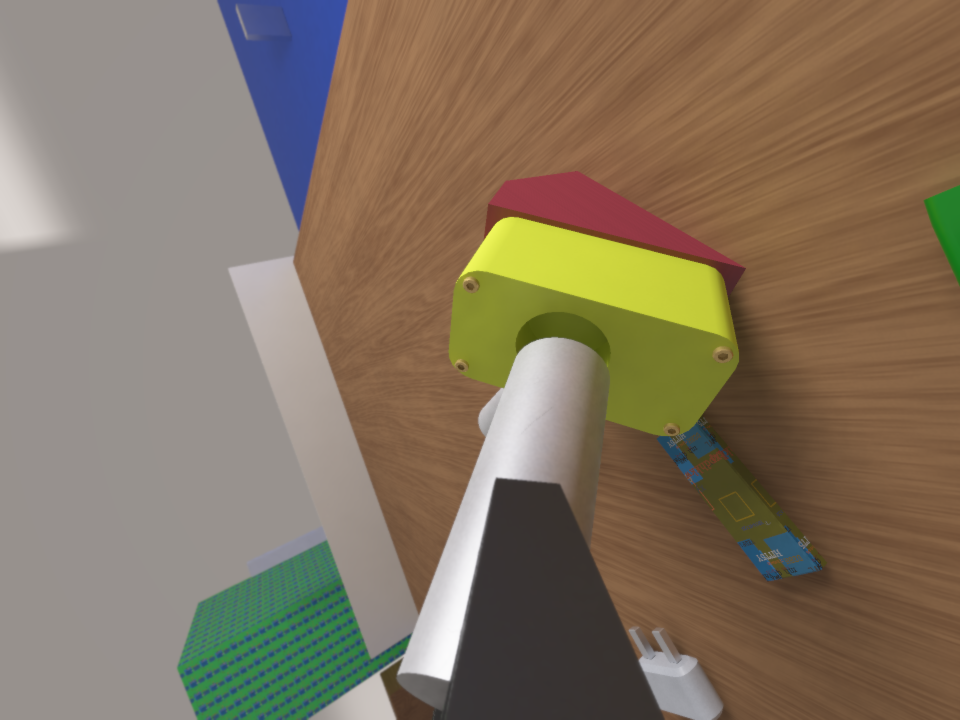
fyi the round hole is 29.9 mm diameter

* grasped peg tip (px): [560, 376]
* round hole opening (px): [561, 351]
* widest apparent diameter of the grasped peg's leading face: 98 px
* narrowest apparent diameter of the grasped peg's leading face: 71 px
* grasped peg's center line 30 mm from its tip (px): [540, 457]
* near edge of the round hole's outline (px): [571, 313]
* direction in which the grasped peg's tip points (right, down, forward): [0.28, -0.64, 0.71]
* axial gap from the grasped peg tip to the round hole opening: 11.7 mm
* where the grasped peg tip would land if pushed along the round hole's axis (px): [566, 351]
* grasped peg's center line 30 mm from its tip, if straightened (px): [539, 457]
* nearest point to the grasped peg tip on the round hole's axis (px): [555, 376]
